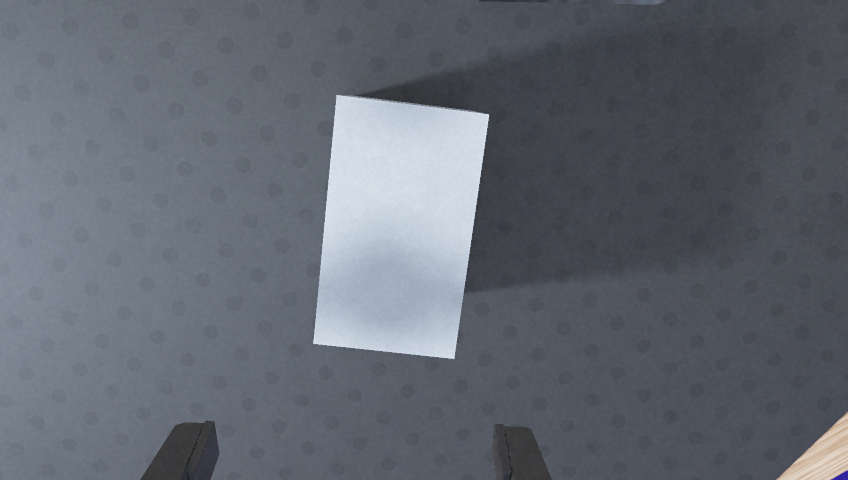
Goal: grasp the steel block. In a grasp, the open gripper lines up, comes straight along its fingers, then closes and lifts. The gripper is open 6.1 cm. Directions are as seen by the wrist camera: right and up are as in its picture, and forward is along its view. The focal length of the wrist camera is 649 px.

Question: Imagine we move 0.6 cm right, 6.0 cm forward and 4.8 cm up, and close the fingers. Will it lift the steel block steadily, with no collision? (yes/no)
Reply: yes

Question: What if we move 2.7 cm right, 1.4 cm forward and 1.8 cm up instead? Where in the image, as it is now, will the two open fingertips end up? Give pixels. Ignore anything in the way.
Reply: [346, 344] and [595, 348]

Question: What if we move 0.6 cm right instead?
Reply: [247, 436] and [521, 439]

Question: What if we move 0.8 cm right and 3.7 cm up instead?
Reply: [254, 269] and [528, 274]

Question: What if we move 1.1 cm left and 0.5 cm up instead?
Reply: [165, 412] and [441, 415]
